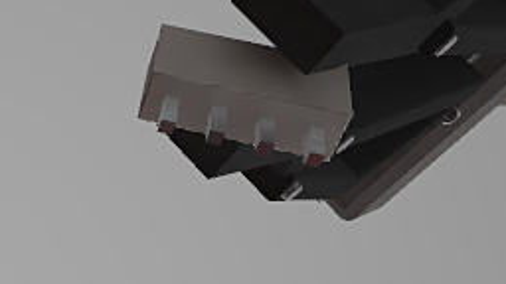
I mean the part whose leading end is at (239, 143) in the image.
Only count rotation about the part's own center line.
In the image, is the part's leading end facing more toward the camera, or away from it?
Toward
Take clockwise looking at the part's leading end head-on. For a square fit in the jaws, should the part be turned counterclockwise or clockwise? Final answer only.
Clockwise
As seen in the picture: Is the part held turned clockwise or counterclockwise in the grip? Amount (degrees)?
Counterclockwise, 20°
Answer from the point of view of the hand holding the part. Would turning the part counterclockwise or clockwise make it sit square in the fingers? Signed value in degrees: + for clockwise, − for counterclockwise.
-20
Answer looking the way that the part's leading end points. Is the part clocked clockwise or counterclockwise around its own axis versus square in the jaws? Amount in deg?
Clockwise, 20°
